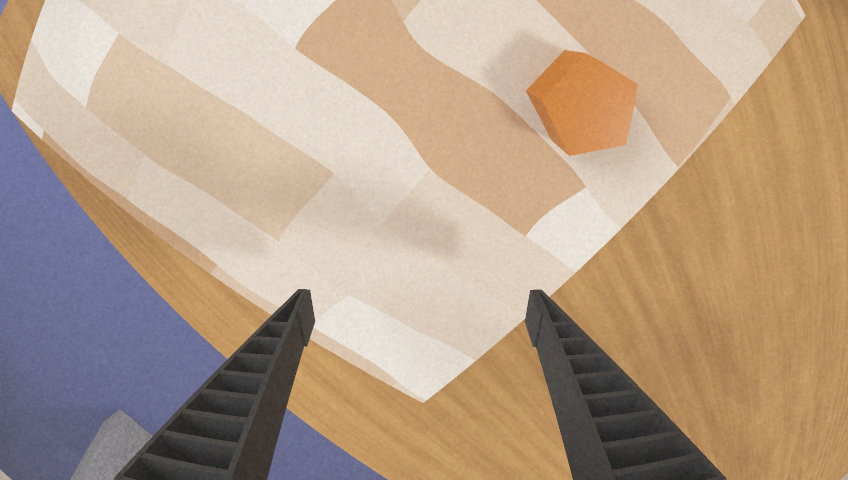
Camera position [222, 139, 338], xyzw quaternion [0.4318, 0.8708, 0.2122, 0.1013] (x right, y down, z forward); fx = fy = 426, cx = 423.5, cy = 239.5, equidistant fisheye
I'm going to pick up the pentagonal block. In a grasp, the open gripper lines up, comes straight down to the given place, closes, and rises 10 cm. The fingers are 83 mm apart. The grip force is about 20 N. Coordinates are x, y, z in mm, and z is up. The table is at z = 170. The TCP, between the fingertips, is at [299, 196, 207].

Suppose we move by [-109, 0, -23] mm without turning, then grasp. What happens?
It's held firmly, and lifts cleanly.

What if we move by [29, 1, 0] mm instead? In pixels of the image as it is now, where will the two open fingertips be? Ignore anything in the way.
[284, 348] and [481, 352]

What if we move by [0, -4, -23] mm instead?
[316, 269] and [509, 270]

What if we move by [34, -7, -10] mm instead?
[268, 332] and [455, 336]
